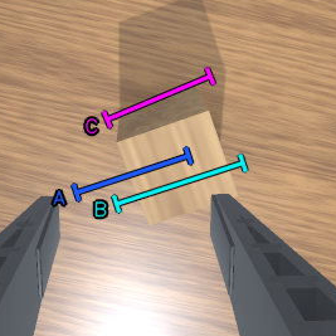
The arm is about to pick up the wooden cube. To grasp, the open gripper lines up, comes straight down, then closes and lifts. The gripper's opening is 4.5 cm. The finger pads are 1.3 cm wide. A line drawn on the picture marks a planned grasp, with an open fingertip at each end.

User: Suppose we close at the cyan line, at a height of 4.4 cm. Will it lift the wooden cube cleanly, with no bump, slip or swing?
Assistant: No
